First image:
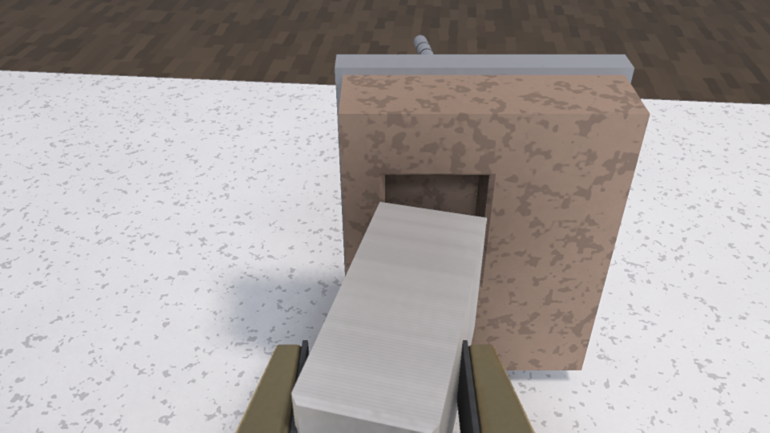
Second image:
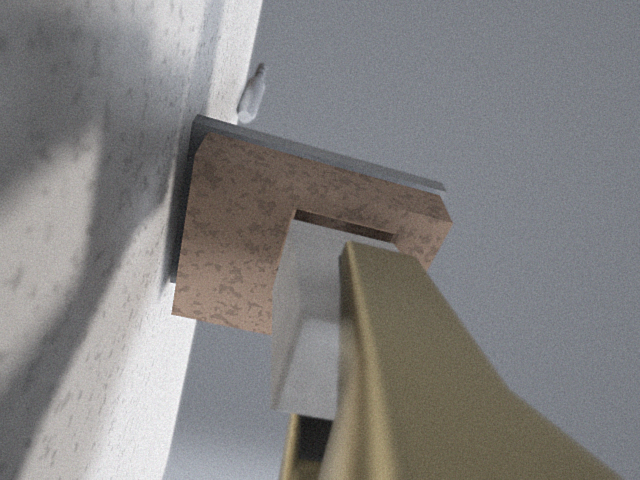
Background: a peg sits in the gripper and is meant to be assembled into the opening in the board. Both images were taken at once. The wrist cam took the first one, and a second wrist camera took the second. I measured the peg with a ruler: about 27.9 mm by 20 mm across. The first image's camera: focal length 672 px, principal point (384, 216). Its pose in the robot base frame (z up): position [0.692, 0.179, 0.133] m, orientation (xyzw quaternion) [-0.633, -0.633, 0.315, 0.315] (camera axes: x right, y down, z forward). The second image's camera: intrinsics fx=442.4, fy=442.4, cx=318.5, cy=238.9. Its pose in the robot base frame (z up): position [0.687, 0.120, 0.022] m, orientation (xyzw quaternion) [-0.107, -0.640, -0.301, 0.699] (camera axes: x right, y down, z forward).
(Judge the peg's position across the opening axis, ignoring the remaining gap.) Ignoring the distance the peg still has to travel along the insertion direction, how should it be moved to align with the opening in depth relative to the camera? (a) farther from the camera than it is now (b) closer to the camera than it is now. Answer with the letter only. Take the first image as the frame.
b

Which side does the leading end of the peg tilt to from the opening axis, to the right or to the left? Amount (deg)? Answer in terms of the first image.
14° right

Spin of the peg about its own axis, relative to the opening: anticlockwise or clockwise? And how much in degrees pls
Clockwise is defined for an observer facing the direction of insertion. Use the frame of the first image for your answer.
0°
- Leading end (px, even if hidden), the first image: (430, 264)
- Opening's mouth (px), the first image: (434, 234)
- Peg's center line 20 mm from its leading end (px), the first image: (407, 336)
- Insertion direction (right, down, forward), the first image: [0.00, -0.60, 0.80]
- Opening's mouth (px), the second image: (335, 252)
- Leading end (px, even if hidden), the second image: (332, 264)
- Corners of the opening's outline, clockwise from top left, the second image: (296, 210), (394, 235), (369, 289), (278, 268)
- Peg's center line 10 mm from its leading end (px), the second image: (337, 280)
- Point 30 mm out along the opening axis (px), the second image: (339, 329)
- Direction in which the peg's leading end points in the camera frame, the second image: [-0.09, -0.35, 0.93]
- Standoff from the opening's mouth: 8 mm
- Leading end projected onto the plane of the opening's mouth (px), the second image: (331, 248)
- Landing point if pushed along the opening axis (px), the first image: (428, 239)

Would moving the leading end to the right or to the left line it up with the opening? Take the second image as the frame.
Right

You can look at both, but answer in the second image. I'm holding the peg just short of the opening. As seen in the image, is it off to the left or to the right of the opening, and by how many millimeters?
To the left, 1 mm

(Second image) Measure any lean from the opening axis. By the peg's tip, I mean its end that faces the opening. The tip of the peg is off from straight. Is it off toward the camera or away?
away
